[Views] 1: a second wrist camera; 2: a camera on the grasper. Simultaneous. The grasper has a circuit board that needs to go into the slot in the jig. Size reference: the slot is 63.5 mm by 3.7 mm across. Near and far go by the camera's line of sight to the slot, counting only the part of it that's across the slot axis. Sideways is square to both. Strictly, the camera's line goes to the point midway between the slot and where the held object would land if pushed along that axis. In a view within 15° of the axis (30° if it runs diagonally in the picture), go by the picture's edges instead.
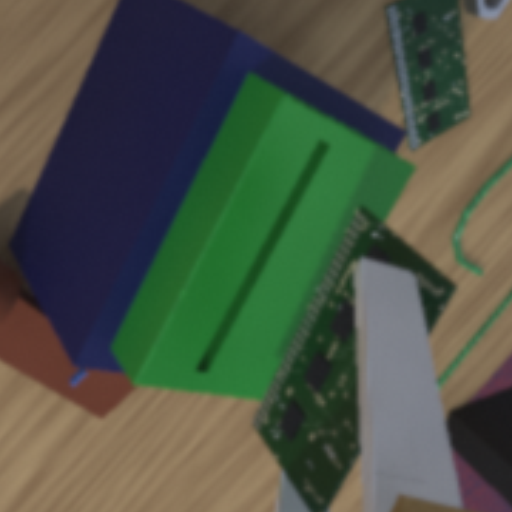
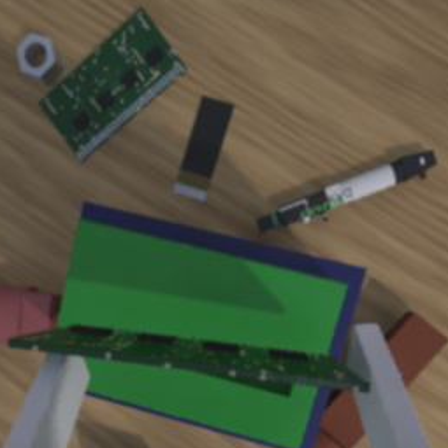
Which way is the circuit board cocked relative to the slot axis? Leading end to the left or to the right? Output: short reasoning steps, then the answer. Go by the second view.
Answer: Leading end at (201, 342)
30 mm back along its center line: (186, 362)
If it were straight, that would be at (176, 359)
The difference has a component of 10.4 px to the right
At about 5.68 px/mm, that's 10.4 / 5.68 = 1.8 mm
Its back end leans asin(1.8 / 30) = 3° that way, so its leading end points to the left
=> Left
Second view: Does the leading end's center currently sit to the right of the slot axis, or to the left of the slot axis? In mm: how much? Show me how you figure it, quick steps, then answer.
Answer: Leading end at (201, 342), slot at (179, 360)
Gap along the axis ≈ 13.8 mm
Pushed straight in, it lands at (208, 337)
Its miss has a component of 29.3 px to the right
Scale that way ≈ 3.6 px/mm
Offset = 29.3 / 3.6 = 8.1 mm
=> Right, 8.1 mm
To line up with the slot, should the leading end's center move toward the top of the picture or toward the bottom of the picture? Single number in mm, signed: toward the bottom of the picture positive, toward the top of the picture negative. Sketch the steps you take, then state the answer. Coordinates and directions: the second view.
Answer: Leading end at (201, 342), slot at (179, 360)
Gap along the axis ≈ 13.8 mm
Pushed straight in, it lands at (208, 337)
Its miss has a component of 24.2 px toward the top of the picture
Scale that way ≈ 3.6 px/mm
Offset = 24.2 / 3.6 = 6.7 mm
=> 6.7
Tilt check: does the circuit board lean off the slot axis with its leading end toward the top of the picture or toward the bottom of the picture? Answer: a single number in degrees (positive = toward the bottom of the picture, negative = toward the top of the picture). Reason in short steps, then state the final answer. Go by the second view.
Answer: Leading end at (201, 342)
30 mm back along its center line: (186, 362)
If it were straight, that would be at (176, 359)
The difference has a component of 3.2 px toward the bottom of the picture
At about 5.69 px/mm, that's 3.2 / 5.69 = 0.6 mm
Its back end leans asin(0.6 / 30) = 1° that way, so its leading end points toward the top of the picture
=> -1
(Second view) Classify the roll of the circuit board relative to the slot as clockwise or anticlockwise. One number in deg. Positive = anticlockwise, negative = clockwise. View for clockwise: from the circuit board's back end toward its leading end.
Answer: 7
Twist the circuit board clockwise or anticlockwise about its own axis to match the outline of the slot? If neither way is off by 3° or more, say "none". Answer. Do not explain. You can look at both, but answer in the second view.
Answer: Clockwise
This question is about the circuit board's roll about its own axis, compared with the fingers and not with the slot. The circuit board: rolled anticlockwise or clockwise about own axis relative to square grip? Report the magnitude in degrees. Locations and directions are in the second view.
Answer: Clockwise, 9°
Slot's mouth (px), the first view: (260, 261)
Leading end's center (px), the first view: (304, 320)
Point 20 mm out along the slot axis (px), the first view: (304, 304)
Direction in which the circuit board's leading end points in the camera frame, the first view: [-0.52, -0.54, 0.66]
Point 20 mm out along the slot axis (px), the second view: (162, 373)
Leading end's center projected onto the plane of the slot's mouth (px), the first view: (274, 291)
